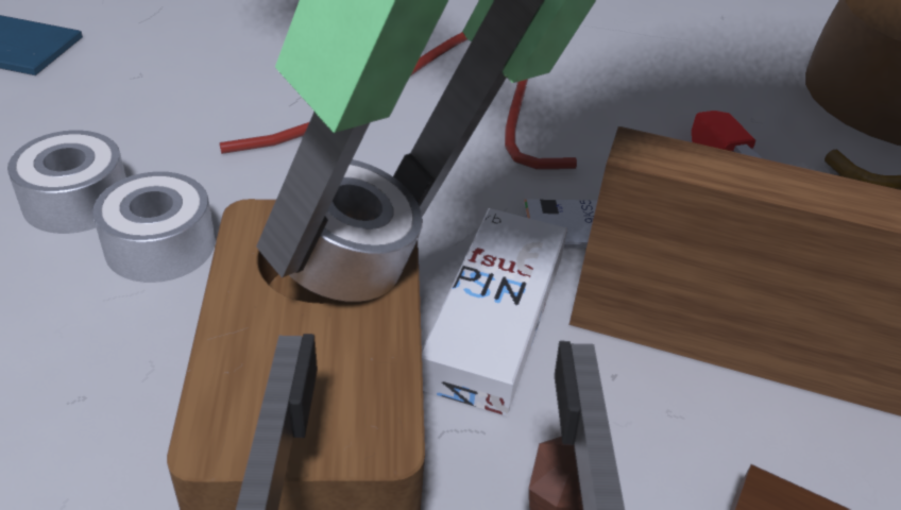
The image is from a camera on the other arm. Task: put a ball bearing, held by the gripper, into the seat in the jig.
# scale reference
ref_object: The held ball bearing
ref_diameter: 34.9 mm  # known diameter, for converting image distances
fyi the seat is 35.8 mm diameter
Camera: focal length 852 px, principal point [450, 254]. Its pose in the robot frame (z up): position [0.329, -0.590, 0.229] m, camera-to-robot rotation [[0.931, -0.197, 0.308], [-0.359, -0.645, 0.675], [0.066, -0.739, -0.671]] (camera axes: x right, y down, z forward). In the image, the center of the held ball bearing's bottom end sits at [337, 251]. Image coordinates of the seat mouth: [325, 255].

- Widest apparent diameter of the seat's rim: 134 px
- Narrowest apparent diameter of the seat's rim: 89 px
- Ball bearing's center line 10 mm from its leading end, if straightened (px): [336, 221]

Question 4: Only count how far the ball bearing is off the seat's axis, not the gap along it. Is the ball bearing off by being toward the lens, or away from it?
Toward the lens, 4.5 mm.

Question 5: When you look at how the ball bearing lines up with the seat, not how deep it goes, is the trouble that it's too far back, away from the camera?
No

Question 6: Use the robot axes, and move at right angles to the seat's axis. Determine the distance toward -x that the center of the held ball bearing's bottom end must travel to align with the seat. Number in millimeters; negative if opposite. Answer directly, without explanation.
2.1

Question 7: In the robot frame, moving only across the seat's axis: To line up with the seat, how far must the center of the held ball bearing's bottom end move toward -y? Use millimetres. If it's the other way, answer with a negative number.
-5.2

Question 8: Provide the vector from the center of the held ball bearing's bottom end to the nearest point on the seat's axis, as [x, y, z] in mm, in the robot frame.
[-2.1, 5.2, 0.0]
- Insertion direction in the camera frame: [-0.07, 0.74, 0.67]
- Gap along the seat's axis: 5.4 mm

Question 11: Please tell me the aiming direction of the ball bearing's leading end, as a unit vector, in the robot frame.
[-0.28, 0.10, -0.95]
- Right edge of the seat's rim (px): [391, 252]
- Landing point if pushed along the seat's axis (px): [338, 266]
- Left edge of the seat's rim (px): [257, 257]

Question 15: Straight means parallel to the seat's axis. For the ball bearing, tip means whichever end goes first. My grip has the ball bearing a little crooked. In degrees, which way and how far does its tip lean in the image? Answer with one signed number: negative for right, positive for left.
17.3°

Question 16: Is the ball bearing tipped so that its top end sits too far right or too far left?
right
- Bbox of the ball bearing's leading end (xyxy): [271, 205, 400, 301]

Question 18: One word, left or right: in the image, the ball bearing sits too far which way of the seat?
right
